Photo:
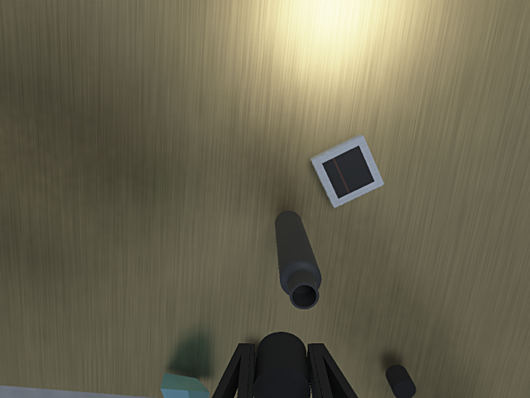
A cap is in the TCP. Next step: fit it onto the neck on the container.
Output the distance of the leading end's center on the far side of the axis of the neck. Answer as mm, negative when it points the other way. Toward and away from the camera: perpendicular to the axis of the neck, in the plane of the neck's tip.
3
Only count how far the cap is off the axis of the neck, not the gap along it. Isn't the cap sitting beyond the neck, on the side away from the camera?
Yes
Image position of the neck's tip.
[304, 296]
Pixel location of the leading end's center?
[281, 353]
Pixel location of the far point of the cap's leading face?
[284, 374]
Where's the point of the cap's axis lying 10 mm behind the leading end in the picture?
[281, 374]
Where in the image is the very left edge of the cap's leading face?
[257, 355]
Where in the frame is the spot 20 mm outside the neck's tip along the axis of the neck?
[310, 323]
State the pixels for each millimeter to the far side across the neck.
2.2
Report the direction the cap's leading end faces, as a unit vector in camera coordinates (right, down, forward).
[0.04, -0.22, 0.97]
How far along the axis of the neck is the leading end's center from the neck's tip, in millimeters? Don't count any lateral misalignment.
29 mm
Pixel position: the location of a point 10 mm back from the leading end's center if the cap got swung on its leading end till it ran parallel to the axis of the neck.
[283, 374]
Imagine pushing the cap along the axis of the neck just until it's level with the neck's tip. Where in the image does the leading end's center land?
[278, 307]
